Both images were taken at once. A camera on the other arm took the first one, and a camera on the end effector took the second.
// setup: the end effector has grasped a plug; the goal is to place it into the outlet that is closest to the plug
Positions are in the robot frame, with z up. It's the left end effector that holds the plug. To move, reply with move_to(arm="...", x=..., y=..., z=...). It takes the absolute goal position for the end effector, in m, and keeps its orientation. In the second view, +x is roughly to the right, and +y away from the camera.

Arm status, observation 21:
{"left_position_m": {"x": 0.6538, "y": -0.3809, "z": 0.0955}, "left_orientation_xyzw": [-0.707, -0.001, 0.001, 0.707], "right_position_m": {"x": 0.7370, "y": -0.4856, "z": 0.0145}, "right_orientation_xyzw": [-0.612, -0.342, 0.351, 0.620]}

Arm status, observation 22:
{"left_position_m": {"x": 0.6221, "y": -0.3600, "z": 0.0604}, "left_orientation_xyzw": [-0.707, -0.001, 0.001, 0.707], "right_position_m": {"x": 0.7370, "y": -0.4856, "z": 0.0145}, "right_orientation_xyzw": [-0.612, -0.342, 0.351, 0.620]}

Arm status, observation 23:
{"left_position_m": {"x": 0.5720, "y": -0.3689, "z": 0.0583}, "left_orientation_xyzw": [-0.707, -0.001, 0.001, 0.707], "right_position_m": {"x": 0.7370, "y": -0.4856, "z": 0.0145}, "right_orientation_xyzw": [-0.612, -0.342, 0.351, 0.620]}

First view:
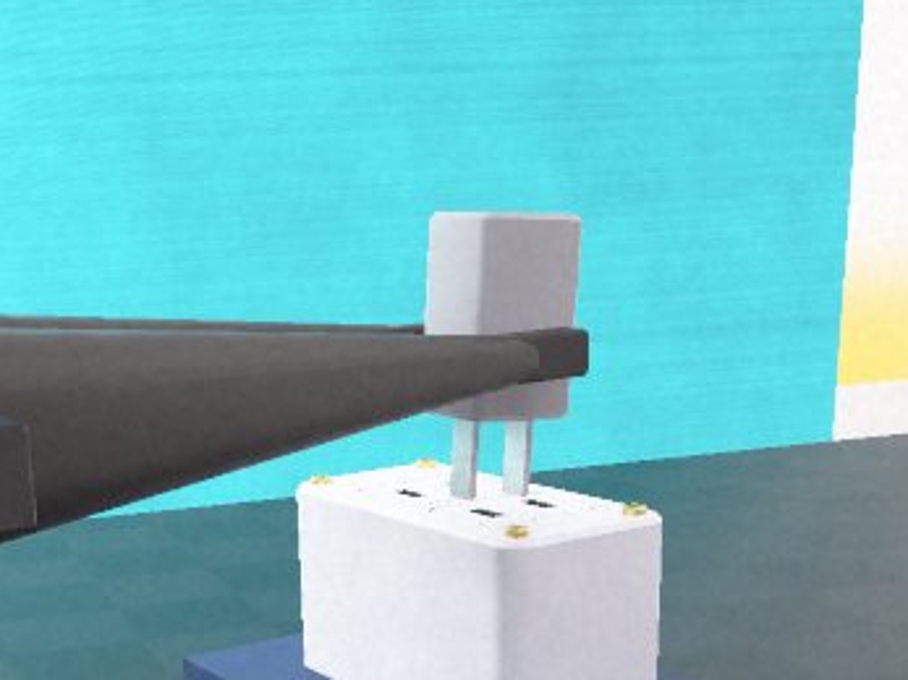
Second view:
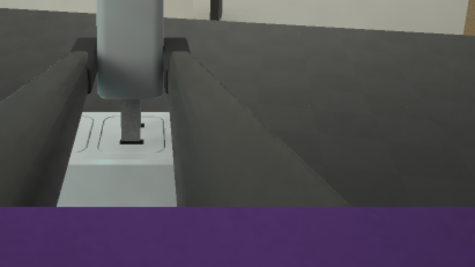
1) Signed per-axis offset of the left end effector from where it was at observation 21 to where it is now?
{"x": -0.0818, "y": 0.0120, "z": -0.0372}

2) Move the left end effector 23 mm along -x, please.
move_to(arm="left", x=0.5490, y=-0.3689, z=0.0583)
